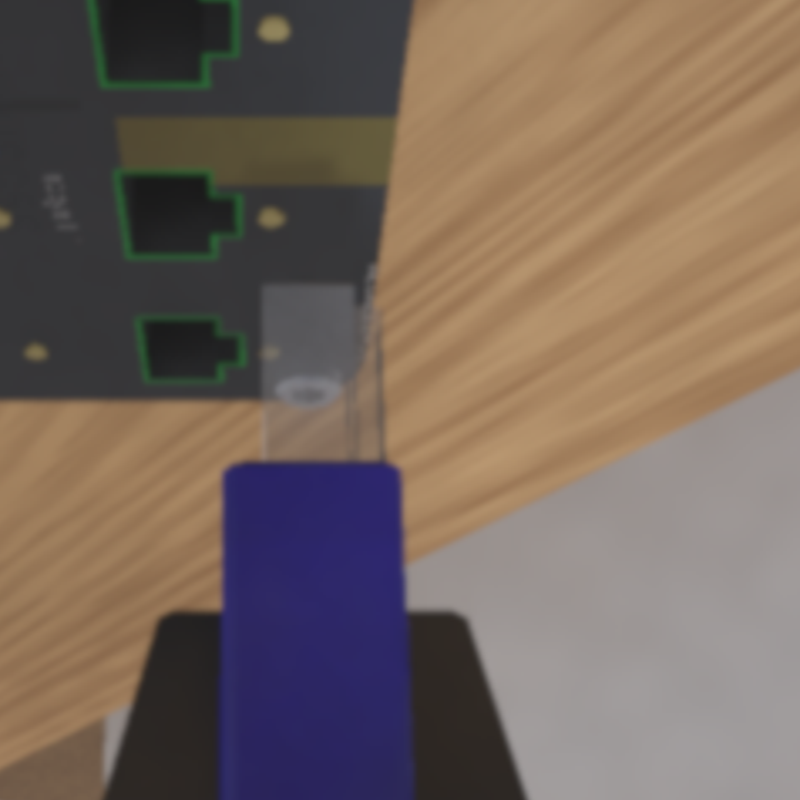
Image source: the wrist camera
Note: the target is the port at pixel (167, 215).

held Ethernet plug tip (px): (305, 322)
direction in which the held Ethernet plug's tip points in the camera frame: [0.00, -0.95, 0.31]
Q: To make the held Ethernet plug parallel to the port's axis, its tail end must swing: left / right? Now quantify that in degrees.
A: left, 0.3°
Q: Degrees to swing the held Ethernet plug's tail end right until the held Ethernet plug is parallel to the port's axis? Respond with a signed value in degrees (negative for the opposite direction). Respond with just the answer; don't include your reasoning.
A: -0.3
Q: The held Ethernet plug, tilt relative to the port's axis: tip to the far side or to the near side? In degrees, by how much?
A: near side, 0.1°
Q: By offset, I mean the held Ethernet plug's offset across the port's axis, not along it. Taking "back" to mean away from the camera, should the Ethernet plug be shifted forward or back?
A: back
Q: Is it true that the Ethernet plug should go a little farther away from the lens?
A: Yes
